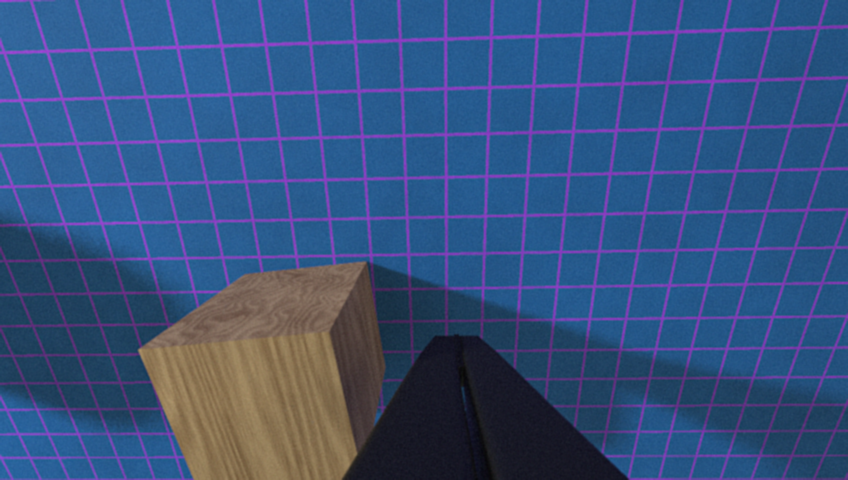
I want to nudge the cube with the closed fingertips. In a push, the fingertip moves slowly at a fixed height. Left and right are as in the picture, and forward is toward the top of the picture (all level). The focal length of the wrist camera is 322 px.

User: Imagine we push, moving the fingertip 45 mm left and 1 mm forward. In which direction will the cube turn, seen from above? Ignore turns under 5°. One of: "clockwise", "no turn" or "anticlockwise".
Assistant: anticlockwise

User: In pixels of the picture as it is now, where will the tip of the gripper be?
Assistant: [338, 338]

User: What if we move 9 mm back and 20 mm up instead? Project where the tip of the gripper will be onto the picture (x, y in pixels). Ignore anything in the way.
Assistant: [460, 402]

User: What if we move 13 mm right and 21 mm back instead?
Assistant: [487, 389]
